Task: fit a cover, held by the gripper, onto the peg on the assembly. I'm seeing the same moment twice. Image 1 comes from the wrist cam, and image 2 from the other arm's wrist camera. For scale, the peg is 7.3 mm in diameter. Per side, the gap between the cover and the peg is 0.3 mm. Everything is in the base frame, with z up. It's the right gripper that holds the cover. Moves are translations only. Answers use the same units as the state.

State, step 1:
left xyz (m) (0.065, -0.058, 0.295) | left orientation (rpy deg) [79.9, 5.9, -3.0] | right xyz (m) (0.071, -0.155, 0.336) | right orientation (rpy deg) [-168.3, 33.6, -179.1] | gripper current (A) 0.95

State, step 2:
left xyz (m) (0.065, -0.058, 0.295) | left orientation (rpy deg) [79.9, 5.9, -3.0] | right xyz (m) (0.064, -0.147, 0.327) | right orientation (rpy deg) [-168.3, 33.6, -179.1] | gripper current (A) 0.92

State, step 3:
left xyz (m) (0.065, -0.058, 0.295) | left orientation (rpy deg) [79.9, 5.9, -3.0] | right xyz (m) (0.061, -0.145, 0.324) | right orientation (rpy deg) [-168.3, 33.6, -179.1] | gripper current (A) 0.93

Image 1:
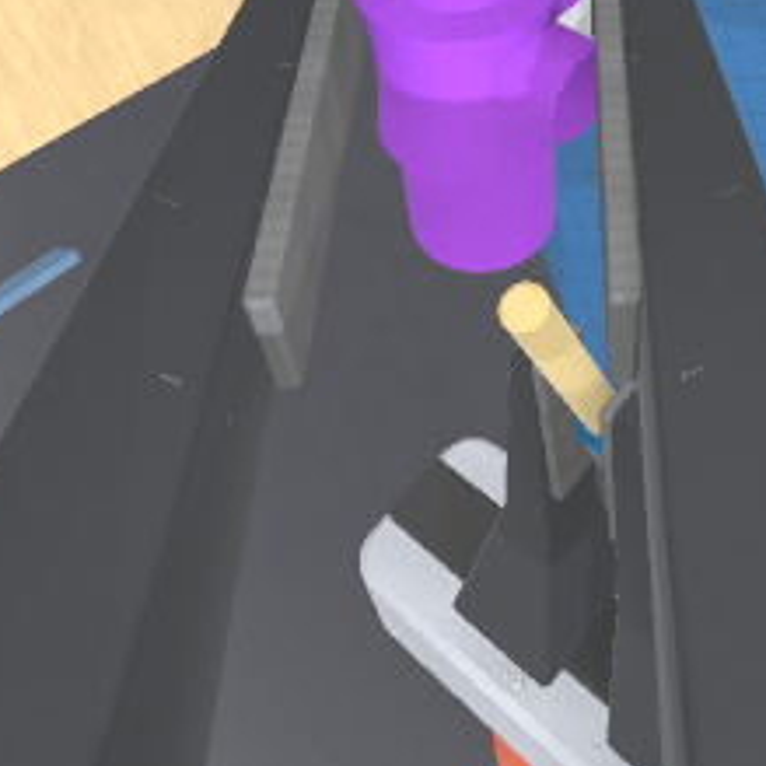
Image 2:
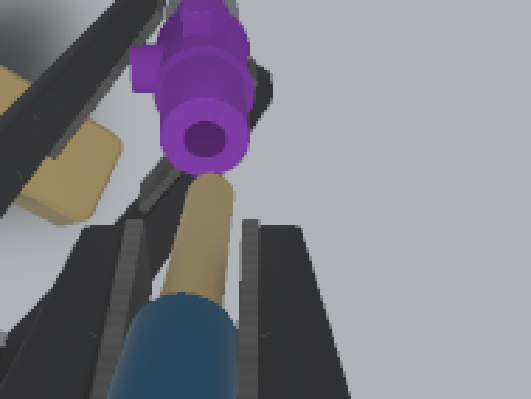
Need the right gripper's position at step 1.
(0.071, -0.155, 0.336)

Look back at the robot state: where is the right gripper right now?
(0.061, -0.145, 0.324)
